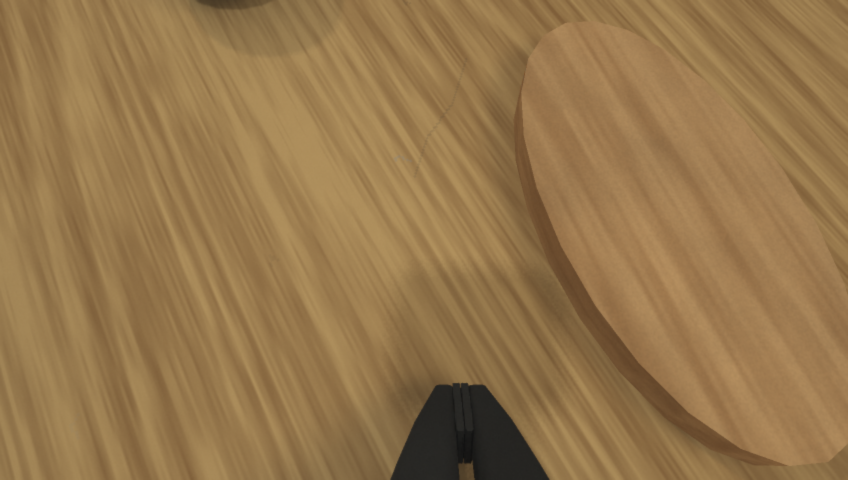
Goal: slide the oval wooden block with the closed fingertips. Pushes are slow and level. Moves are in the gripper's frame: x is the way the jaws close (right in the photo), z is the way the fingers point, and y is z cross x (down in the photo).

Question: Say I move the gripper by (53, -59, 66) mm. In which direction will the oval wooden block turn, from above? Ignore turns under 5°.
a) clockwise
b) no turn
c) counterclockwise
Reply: a

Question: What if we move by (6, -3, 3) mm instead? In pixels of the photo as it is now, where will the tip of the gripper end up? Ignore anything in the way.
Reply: (481, 380)

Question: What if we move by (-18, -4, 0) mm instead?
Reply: (385, 384)
